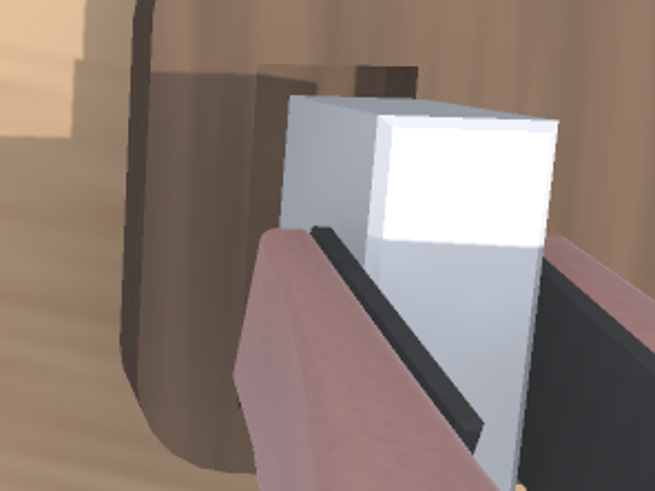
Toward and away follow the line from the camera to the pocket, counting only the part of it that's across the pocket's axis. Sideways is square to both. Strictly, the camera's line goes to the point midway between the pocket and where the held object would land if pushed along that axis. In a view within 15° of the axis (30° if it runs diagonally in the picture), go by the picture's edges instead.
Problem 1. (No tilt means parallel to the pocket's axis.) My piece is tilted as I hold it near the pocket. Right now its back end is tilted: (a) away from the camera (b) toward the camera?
b

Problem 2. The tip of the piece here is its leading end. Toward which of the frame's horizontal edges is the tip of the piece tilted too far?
Toward the top edge

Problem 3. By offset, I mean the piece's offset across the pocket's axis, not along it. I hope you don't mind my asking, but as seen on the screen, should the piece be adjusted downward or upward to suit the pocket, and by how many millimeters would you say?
Upward, 1 mm

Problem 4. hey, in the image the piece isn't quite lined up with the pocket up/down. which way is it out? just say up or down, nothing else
down
